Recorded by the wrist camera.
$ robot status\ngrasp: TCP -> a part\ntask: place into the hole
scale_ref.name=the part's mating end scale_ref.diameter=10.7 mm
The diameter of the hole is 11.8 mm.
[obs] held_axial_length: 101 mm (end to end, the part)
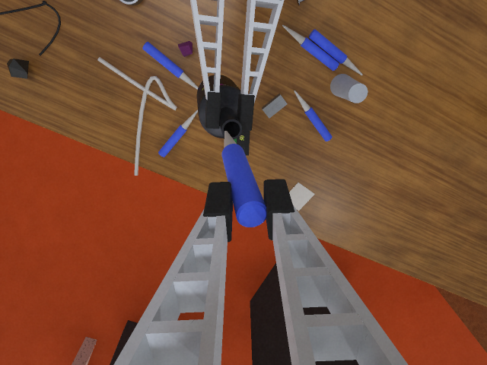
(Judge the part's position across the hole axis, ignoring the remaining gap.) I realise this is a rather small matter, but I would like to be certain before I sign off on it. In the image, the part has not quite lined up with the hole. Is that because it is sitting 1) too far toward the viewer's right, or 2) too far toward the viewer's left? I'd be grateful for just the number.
2

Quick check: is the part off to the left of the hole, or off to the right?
It's off to the left.

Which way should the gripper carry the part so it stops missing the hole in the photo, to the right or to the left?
It should carry it to the right.

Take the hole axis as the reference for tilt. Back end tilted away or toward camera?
away

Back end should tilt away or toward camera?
toward
